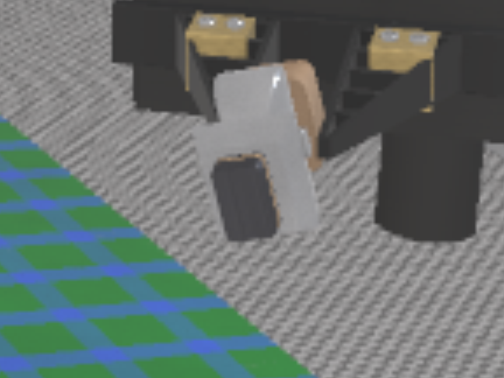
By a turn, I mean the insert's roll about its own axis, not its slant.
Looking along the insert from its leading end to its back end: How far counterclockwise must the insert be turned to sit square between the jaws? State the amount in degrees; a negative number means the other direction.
-14
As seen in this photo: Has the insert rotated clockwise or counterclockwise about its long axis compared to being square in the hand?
counterclockwise
